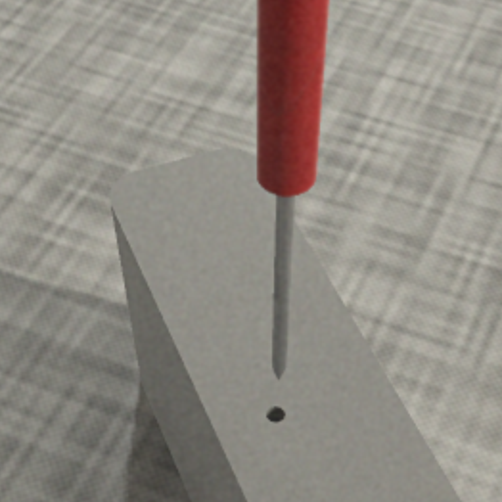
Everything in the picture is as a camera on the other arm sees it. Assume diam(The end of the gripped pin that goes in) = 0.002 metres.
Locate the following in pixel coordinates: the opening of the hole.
(275, 414)

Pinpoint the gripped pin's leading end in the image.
(278, 379)

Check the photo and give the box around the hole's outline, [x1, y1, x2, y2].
[266, 406, 285, 422]

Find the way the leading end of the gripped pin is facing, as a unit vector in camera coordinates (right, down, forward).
[-0.01, 0.51, 0.86]

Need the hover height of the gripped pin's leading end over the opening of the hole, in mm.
9

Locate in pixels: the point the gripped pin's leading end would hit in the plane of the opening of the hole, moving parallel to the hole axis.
(277, 416)

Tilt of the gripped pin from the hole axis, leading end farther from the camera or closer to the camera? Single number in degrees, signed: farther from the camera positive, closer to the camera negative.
0

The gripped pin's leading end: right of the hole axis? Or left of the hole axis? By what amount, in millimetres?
0 mm

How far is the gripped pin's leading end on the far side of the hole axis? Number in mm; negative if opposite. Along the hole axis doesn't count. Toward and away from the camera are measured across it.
0
